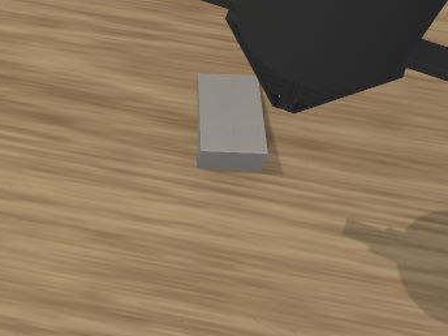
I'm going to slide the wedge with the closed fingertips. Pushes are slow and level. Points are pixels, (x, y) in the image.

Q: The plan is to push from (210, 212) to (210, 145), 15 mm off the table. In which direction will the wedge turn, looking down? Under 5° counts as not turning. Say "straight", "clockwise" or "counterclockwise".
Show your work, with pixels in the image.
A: In the image, it goes mostly up.
The center of mass is at (229, 128).
The push's line passes left of the center of mass.
Pushing up, left of the center of mass, turns it clockwise.
Answer: clockwise
